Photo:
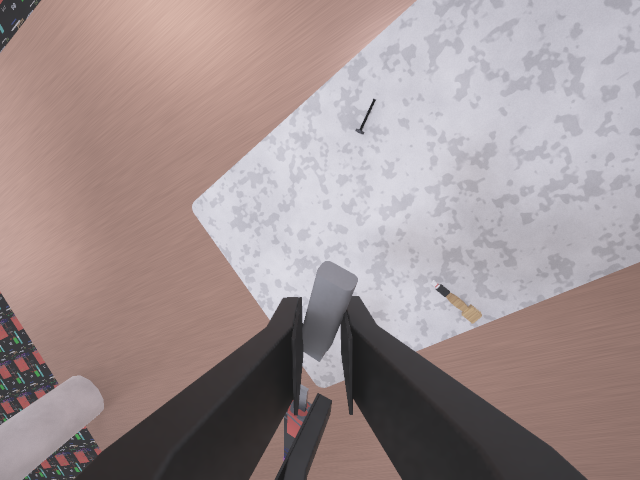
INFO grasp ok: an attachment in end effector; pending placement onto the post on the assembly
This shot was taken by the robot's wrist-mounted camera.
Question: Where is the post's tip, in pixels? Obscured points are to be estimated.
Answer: x=302, y=387
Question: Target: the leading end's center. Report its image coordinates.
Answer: x=312, y=350
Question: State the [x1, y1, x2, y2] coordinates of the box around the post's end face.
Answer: [296, 382, 308, 391]
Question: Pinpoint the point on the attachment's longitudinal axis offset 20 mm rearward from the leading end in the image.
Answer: x=321, y=322
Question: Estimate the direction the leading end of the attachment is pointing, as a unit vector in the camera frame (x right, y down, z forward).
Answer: [-0.16, 0.69, 0.71]
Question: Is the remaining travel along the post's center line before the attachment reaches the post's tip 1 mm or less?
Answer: No
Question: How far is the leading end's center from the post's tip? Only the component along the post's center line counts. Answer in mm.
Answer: 29.0 mm
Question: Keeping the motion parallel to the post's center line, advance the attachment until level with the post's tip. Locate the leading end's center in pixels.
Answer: x=308, y=383
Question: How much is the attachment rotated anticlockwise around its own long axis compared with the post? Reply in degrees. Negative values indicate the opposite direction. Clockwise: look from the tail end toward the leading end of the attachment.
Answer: -1
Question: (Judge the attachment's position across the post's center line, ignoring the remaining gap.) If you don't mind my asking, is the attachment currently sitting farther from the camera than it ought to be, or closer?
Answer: farther
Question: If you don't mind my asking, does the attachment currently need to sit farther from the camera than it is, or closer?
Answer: closer
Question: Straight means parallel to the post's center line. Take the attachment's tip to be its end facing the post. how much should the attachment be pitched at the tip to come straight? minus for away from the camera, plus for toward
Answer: +2°
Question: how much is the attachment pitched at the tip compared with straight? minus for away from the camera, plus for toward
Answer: -2°
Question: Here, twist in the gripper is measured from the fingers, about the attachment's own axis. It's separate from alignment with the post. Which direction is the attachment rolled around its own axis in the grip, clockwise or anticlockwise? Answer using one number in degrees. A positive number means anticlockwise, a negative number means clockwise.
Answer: -31
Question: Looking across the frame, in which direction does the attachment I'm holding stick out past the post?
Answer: To the right.
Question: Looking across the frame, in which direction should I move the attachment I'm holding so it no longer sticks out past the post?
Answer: To the left.
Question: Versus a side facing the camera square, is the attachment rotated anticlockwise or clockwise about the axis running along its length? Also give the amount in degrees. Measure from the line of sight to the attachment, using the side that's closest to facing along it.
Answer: Clockwise, 14°
